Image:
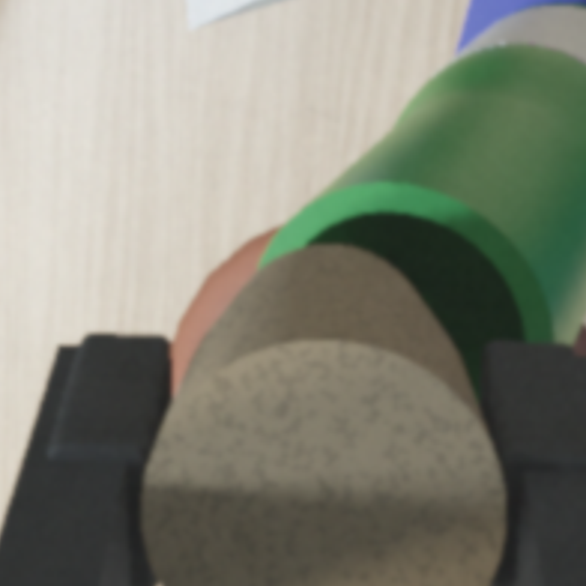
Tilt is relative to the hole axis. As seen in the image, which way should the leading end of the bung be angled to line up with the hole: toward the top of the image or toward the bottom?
top
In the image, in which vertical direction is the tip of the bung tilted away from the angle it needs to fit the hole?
Down
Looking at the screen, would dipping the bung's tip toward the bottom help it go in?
No
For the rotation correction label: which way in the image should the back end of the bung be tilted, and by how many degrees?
Left, 18°
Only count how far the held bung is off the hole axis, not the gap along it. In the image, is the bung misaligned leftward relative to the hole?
Yes
